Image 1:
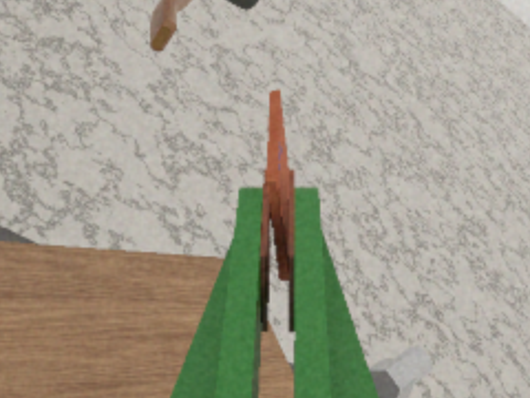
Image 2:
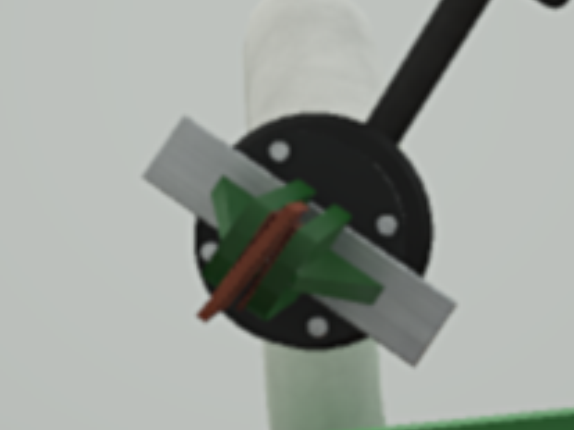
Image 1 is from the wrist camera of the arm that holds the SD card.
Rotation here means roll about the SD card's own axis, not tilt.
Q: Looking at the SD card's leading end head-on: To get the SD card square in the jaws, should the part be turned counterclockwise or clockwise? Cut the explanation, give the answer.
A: Counterclockwise
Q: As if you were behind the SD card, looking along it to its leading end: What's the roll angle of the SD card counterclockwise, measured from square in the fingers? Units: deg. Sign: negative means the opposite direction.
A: 5
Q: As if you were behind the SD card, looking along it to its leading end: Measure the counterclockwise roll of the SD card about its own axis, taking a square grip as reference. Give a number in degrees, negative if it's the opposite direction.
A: 5
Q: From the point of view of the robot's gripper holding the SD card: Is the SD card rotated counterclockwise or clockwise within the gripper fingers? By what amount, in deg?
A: Counterclockwise, 5°
